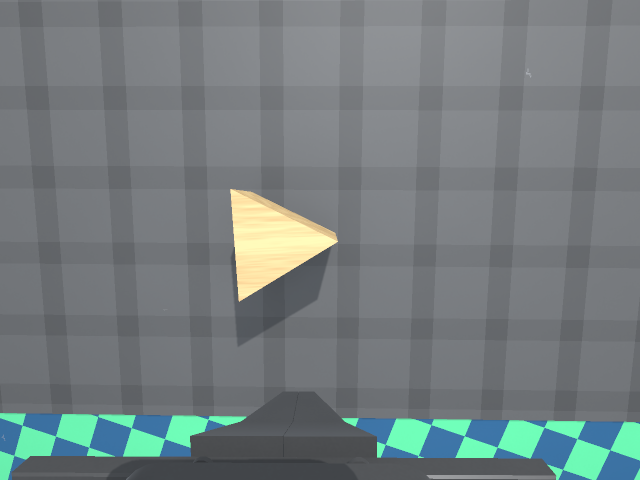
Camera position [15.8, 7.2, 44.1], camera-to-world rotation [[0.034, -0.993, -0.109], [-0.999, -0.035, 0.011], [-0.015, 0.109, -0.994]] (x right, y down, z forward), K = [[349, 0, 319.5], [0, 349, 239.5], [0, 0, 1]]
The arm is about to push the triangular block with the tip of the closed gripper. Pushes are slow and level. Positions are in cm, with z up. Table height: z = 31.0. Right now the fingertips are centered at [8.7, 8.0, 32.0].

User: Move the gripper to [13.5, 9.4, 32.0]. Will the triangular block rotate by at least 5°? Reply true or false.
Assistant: true

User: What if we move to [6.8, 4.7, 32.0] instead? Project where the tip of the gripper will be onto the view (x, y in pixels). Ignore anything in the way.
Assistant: [384, 447]
